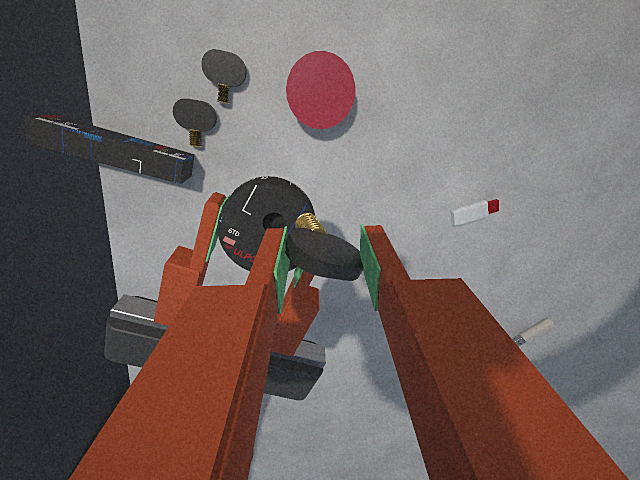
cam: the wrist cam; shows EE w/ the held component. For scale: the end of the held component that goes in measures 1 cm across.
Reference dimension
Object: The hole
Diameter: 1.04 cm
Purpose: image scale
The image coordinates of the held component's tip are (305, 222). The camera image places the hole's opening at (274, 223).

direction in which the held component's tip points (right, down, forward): [-0.36, -0.54, 0.76]
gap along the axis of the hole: 5.8 mm
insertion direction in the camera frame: [-0.09, -0.43, 0.90]
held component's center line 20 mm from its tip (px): (322, 248)
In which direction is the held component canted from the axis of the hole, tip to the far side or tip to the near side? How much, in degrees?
near side, 8 deg
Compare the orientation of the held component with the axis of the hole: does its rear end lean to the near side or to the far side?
far side
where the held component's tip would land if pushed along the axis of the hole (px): (305, 217)
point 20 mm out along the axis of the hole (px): (271, 243)
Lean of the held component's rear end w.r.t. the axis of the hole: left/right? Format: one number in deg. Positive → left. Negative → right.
-17
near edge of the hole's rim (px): (274, 212)
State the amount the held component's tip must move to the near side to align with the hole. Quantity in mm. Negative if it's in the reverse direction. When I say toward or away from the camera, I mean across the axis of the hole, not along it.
-3.2
